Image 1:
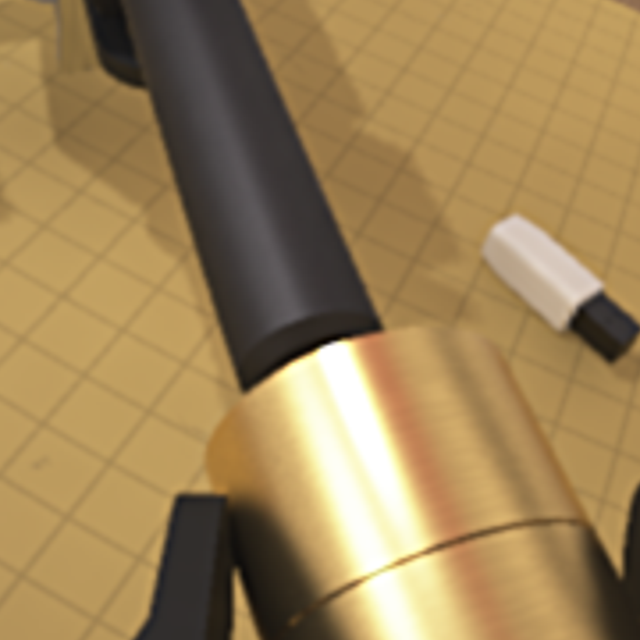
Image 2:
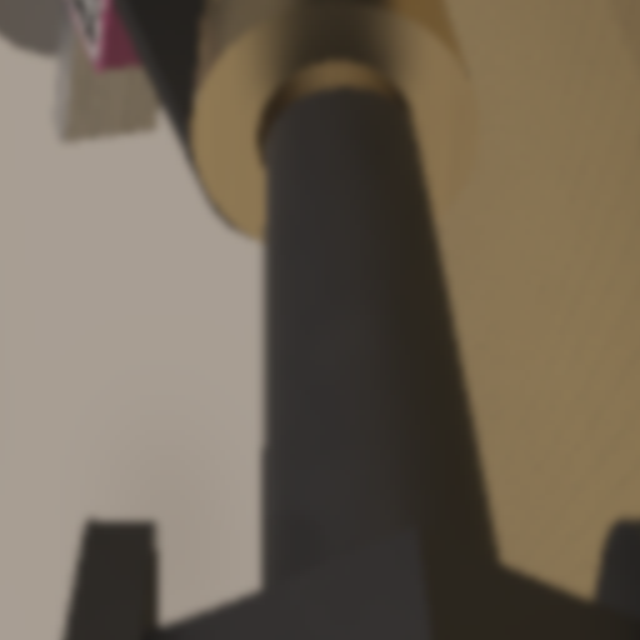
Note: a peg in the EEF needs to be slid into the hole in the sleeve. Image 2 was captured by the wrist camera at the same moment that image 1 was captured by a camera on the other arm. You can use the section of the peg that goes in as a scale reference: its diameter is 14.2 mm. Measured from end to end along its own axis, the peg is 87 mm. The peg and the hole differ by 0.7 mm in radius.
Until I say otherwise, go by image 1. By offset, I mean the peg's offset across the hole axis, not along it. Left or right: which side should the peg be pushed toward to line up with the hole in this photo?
right

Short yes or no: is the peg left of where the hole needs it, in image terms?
Yes
